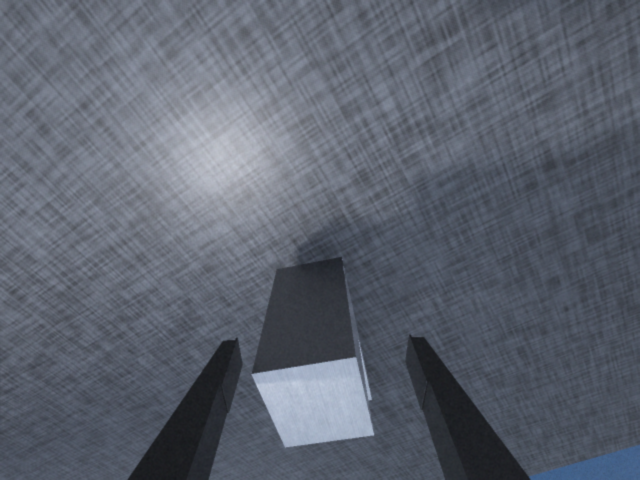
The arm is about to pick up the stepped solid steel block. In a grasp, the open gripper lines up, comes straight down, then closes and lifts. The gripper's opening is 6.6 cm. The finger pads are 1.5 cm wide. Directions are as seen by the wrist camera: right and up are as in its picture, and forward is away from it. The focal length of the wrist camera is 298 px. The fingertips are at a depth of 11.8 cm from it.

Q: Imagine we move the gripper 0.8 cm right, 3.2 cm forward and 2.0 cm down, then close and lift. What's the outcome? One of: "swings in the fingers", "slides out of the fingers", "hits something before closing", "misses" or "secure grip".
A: secure grip

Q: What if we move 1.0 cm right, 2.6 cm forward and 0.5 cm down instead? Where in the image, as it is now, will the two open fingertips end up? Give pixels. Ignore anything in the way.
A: (275, 341) and (411, 339)

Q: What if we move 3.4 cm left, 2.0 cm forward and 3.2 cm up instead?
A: (179, 265) and (321, 262)

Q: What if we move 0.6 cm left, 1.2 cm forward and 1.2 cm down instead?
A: (233, 367) and (384, 364)
